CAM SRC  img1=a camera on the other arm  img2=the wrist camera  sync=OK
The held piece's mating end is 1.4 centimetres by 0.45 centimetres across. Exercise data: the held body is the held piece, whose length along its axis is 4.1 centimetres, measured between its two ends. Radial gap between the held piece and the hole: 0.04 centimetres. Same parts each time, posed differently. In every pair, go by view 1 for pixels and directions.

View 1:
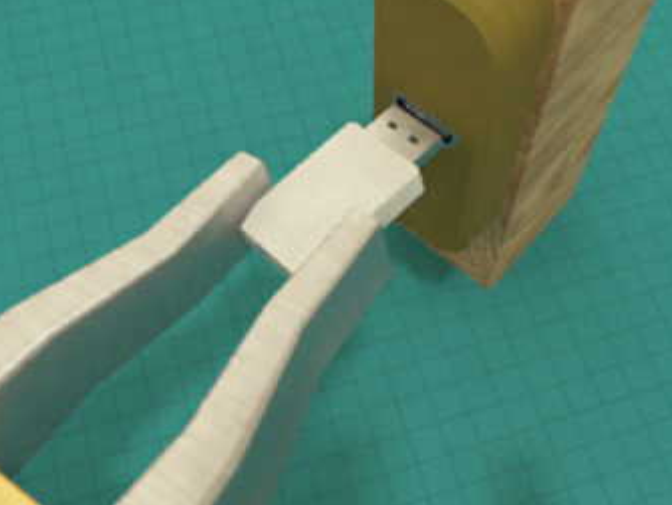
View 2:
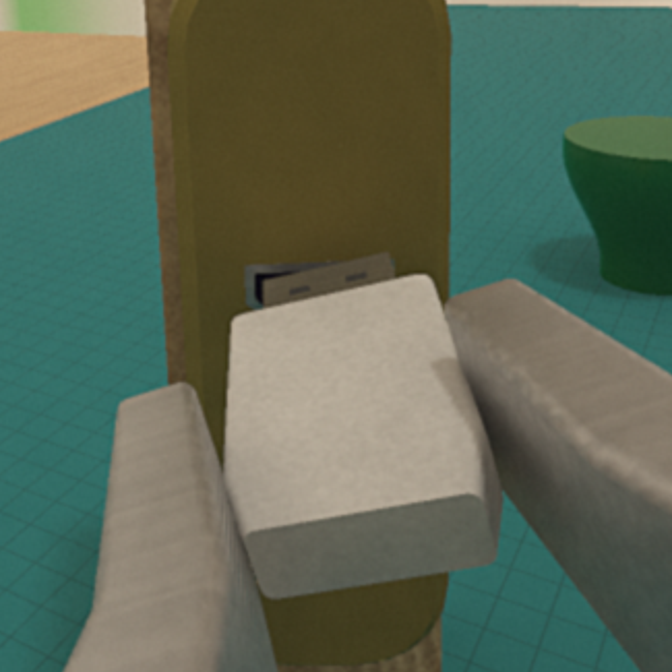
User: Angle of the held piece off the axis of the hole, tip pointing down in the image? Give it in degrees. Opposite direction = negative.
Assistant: 3
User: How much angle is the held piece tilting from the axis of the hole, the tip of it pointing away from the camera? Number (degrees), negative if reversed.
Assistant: -6
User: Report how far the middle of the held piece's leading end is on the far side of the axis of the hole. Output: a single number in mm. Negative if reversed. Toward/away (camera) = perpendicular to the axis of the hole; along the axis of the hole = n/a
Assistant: -2.4
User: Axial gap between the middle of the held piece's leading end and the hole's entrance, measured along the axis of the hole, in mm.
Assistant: 2.6 mm

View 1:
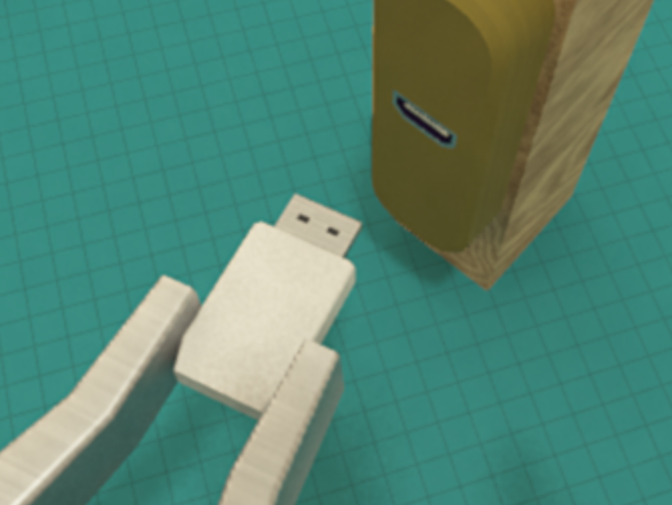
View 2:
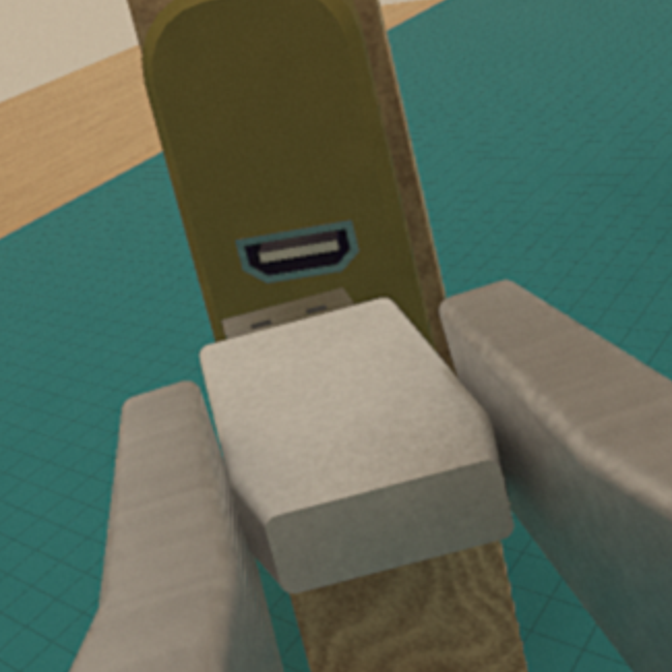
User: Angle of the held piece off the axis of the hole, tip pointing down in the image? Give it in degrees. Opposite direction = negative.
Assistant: -13
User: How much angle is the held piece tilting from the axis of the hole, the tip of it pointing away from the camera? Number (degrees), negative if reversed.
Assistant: 8
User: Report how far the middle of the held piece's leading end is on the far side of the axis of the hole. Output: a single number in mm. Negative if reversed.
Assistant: -4.6
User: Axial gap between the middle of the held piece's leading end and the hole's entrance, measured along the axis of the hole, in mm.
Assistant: 30.4 mm
